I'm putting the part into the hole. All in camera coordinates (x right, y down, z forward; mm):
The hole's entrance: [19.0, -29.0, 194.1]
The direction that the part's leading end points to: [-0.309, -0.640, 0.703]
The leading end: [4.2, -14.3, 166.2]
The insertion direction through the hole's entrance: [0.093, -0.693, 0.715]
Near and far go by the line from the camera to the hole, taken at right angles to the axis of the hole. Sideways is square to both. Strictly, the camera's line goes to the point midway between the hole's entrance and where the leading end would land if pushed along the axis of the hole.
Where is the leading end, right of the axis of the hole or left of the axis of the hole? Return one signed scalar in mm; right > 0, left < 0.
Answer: -12.1
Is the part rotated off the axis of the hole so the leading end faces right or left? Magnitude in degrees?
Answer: Left, 23 deg
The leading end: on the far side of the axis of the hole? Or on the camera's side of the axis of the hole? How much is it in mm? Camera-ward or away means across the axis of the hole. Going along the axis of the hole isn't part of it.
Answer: Camera's side, 8.6 mm
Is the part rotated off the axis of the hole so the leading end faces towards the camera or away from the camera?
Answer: Away
